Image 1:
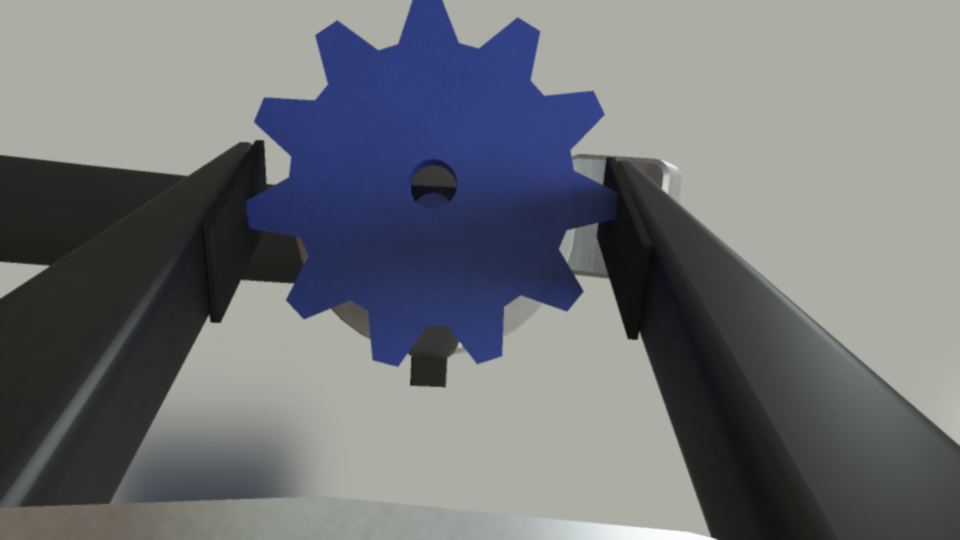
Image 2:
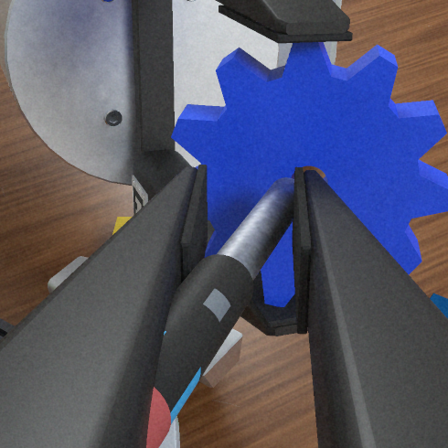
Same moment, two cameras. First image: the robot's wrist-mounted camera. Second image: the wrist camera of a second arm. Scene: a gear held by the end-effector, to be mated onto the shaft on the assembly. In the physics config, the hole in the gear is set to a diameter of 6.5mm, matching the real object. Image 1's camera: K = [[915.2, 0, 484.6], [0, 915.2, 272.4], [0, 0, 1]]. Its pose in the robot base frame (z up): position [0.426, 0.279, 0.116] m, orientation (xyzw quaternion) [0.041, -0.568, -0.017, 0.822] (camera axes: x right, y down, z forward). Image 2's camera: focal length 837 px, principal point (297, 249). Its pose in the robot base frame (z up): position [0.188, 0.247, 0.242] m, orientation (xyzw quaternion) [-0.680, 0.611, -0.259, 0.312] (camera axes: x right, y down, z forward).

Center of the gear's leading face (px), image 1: (433, 188)
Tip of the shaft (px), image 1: (433, 213)
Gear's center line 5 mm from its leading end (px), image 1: (433, 186)
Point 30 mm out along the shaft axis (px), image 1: (434, 154)
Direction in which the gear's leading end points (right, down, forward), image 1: [-0.04, -0.03, 1.00]
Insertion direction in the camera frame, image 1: [-0.06, 0.16, 0.98]
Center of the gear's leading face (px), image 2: (309, 184)
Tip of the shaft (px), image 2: (287, 195)
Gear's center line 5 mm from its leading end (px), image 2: (309, 174)
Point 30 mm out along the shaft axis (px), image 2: (325, 142)
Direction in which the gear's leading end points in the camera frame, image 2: [-0.05, 0.41, -0.91]
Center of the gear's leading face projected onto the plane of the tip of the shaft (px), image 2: (300, 197)
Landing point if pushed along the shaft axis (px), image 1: (433, 199)
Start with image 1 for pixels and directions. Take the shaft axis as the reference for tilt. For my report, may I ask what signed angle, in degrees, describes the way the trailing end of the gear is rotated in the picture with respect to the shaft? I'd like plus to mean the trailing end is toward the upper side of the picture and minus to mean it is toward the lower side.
-11°
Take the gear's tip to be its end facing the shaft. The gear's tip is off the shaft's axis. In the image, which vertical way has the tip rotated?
Up
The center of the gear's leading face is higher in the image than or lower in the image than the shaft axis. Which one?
Higher
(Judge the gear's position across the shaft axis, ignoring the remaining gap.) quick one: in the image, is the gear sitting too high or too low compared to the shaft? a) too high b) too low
a
